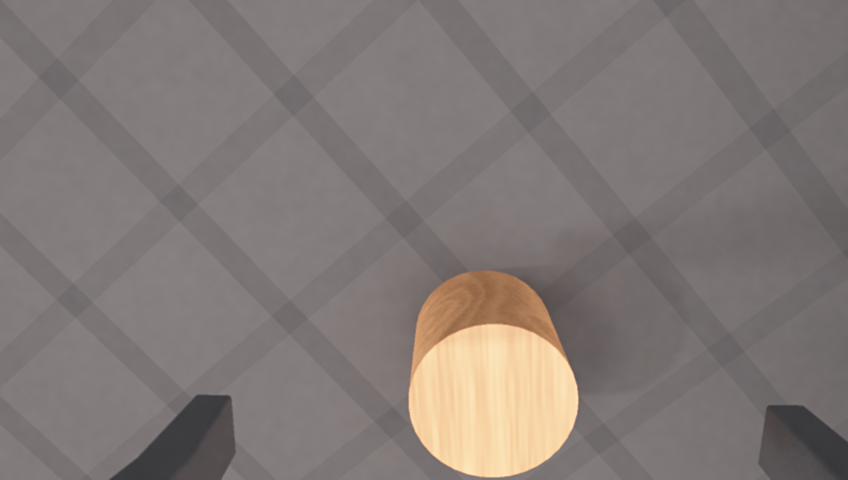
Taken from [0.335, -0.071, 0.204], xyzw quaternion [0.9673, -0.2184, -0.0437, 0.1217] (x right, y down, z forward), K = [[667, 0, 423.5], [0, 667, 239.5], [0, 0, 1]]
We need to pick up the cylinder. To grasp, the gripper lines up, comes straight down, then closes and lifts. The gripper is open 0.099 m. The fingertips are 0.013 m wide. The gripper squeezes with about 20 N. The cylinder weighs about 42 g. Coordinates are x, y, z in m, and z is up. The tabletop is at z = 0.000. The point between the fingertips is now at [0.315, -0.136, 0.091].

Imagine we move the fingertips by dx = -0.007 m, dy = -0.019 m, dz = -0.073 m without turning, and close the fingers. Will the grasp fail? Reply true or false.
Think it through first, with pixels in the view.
Open fingertips: [318, 358] and [647, 363]
Their height above the table: 0.018 m
Way in: clear.
The fingers overlap it by 0.028 m from their tips.
Width at the pads: 0.043 m
Once gripped, the pads press on it head-on.
Weight: about 42 g
Center of mass: [487, 365], 0.001 m horizontally from the middle of where it's gripped
The pads can hold that.
Answer: false

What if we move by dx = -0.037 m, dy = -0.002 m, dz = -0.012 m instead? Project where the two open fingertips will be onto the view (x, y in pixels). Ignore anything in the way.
[108, 468] and [570, 478]

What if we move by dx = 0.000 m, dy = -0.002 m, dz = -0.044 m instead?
[289, 340] and [684, 346]

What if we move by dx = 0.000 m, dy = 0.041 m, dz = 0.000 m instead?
[119, 238] and [686, 245]
